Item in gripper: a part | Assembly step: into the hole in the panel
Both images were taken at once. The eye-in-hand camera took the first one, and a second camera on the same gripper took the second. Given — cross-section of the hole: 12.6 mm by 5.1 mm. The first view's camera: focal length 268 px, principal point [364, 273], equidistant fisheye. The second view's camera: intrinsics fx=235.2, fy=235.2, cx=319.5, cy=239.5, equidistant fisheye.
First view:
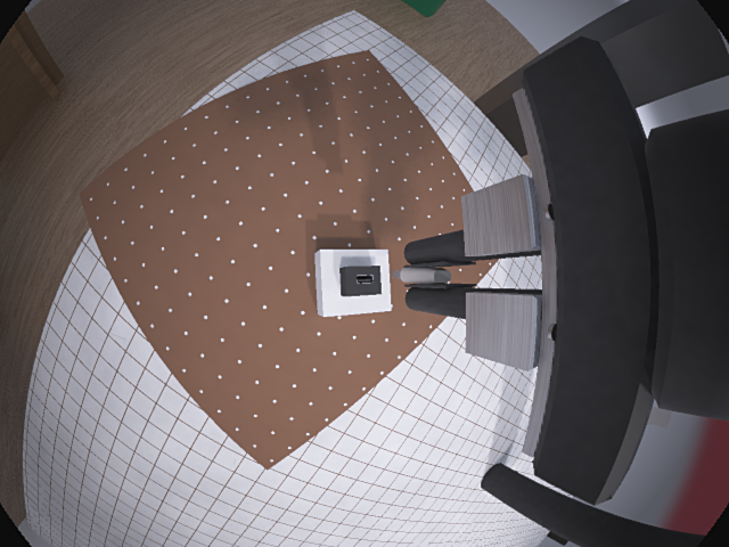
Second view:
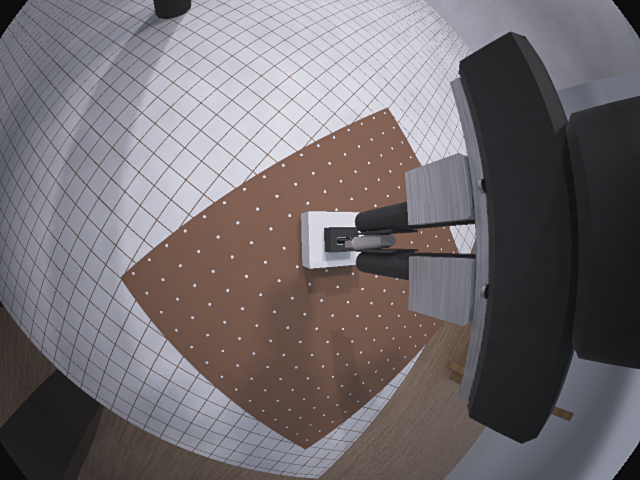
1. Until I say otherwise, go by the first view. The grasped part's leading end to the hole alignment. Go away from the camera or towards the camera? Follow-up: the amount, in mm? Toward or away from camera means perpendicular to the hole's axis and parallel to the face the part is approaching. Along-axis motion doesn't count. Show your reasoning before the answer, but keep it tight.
The first view: tip at [400, 274], hole at [365, 279]
The second view: tip at [352, 244], hole at [344, 240]
Let g be the gap along the axis, d the offset away from the first view's camera, and s the offset downward in the first view
s ≈ -0.5 mm
In the first view it looks 22.2 mm out along the axis: 0.37 g + 0.93 d = 22.2
In the second view it looks 5.9 mm out along the axis: 0.46 g - 0.88 d - 0.13 s = 5.9
Solving: g = 33.1 mm, d = 10.7 mm
=> Towards, 10.7 mm
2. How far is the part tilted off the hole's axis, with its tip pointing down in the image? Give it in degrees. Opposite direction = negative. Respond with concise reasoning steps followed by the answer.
Tip at [400, 274]
30 mm back along its center line: [429, 275]
If it were straight, that would be at [428, 270]
The difference has a component of 5.2 px down in the image
At about 1.93 px/mm, that's 5.2 / 1.93 = 2.7 mm
Its back end leans asin(2.7 / 30) = 5° that way, so its tip points up in the image
=> -5
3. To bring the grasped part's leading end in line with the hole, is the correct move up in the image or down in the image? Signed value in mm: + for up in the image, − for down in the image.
-0.5
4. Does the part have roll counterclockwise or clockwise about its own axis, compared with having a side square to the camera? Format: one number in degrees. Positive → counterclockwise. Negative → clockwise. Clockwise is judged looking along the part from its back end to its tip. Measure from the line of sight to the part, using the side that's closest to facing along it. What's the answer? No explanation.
+4
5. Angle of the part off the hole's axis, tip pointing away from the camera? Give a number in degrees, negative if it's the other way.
0
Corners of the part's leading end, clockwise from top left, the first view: [392, 270], [409, 270], [409, 277], [392, 277]
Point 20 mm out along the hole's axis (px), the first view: [376, 277]
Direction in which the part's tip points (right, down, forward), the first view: [-0.37, -0.03, 0.93]
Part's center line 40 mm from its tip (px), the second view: [386, 240]
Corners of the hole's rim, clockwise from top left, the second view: [337, 238], [350, 237], [350, 243], [337, 244]
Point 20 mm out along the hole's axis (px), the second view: [356, 241]
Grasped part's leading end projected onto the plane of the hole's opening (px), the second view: [332, 242]
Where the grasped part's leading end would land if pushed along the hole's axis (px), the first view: [378, 276]
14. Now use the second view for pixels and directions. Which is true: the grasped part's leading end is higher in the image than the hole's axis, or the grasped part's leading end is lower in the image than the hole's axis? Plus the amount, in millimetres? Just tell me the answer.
Lower, 2.2 mm
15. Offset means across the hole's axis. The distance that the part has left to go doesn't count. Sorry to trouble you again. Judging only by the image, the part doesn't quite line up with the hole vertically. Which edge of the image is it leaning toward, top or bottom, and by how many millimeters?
Bottom, 2.2 mm
